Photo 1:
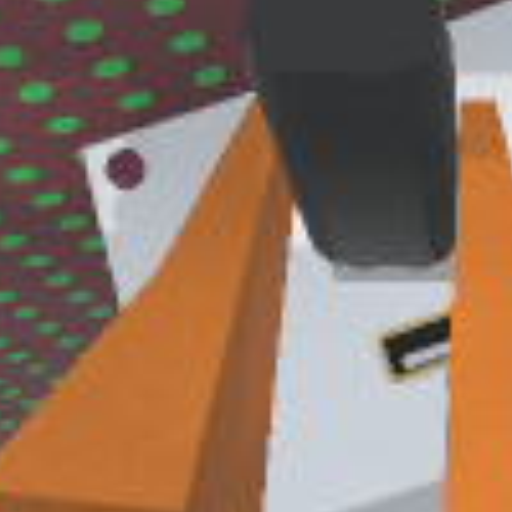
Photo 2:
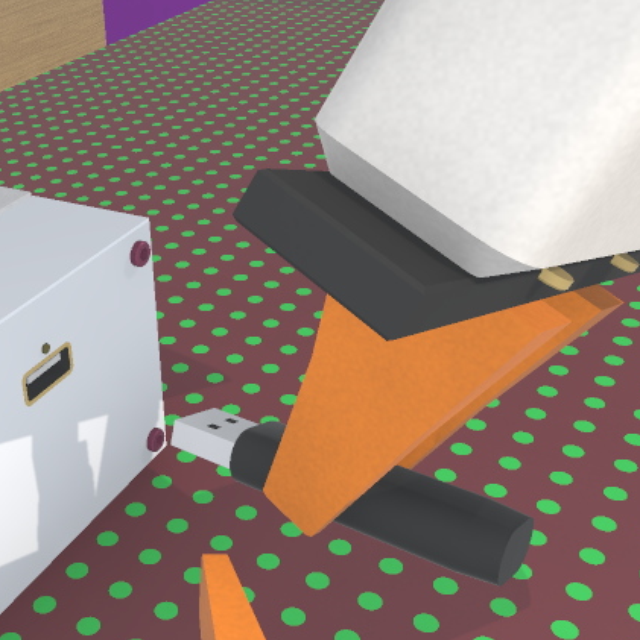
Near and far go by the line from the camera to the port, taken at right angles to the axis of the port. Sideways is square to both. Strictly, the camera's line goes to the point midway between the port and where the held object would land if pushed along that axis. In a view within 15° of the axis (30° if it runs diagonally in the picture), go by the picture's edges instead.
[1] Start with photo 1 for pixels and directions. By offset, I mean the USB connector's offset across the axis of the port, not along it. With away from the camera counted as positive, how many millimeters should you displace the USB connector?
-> -1 mm
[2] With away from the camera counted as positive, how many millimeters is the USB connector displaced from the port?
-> 1 mm
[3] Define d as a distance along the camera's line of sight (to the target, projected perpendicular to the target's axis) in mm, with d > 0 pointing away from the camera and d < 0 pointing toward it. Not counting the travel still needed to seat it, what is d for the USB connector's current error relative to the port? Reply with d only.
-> 1
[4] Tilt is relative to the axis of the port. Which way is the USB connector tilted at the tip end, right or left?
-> Left
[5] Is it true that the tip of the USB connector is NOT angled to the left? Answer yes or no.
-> no
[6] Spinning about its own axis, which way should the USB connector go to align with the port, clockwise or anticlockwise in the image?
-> It should go anticlockwise.
